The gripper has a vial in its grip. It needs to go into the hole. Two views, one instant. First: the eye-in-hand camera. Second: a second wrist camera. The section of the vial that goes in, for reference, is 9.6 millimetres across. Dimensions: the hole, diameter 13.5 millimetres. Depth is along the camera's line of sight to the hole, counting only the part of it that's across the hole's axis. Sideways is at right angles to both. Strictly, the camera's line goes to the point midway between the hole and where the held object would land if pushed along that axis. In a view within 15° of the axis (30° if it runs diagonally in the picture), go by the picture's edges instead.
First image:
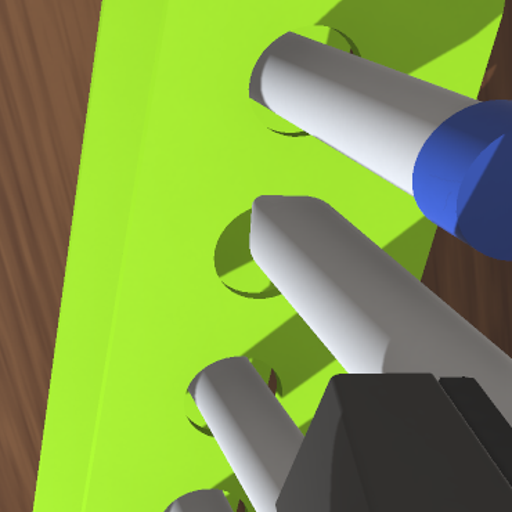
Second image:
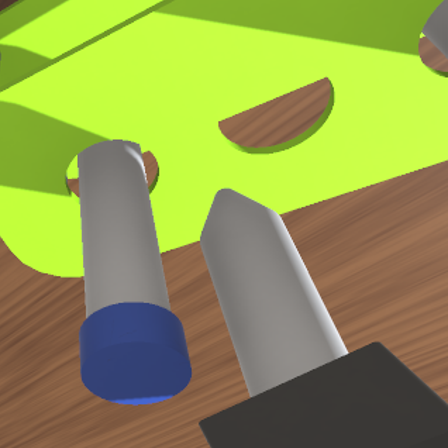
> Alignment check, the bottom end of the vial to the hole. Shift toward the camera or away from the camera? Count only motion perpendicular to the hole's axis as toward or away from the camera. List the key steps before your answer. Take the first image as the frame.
The first image: leading end at [262, 204], hole at [266, 252]
The second image: leading end at [224, 195], hole at [274, 111]
Let g be the gap along the axis, d the offset away from the first image's camera, and s the offset downward in the first image
s ≈ -3.8 mm
In the first image it looks -4.4 mm out along the axis: 0.56 g + 0.83 d + 0.02 s = -4.4
In the second image it looks 7.5 mm out along the axis: 0.57 g - 0.6 d + 0.56 s = 7.5
Solving: g = 6.7 mm, d = -9.7 mm
Answer: Away
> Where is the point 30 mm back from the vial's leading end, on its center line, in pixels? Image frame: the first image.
[408, 351]
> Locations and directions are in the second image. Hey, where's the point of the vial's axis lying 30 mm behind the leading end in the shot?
[294, 366]
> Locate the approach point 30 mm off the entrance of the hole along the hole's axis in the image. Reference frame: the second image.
[350, 265]
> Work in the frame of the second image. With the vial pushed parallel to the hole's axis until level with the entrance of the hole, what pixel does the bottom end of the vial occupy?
[215, 167]
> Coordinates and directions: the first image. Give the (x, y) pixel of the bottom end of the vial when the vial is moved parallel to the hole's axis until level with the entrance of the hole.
[240, 184]
